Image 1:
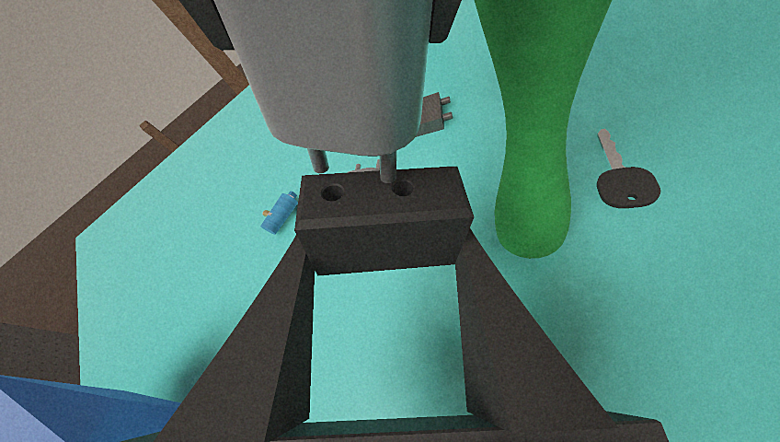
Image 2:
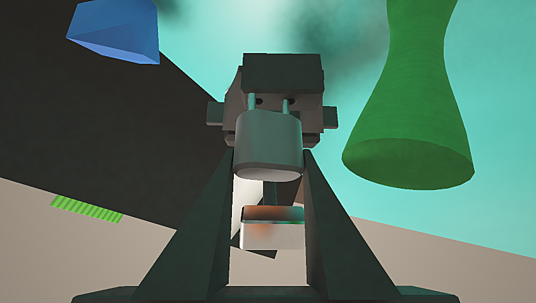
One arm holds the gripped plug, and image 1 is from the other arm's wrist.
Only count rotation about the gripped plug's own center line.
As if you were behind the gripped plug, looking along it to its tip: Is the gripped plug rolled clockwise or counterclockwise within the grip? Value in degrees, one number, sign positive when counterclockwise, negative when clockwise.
-16
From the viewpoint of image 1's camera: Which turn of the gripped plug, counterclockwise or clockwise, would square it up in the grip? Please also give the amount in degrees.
counterclockwise, 16°
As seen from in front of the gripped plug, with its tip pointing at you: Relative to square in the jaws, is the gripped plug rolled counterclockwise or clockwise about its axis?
counterclockwise
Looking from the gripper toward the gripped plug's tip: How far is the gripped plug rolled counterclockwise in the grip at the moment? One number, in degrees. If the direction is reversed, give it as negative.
-16
